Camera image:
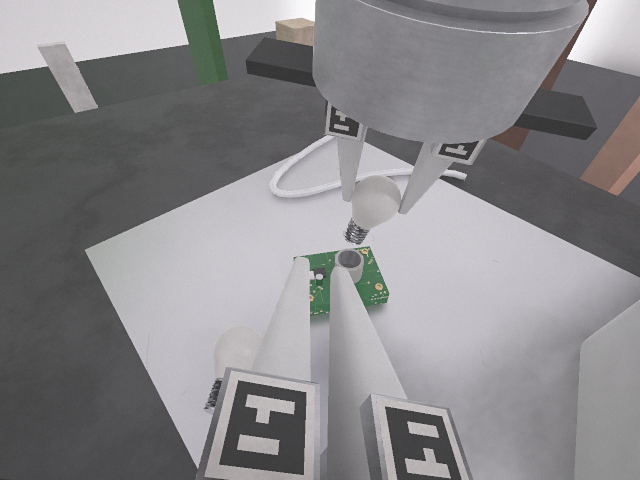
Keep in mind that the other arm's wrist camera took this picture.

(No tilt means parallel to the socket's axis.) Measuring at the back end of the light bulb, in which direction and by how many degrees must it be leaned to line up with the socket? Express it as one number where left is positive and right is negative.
+21°

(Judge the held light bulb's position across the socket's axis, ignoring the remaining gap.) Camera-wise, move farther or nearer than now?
Nearer

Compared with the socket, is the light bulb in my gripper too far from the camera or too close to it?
It's too far from the camera.

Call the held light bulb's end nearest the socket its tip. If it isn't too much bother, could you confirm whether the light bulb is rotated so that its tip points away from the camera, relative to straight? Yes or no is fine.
No

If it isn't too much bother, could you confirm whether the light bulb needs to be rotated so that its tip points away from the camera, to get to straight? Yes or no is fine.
Yes
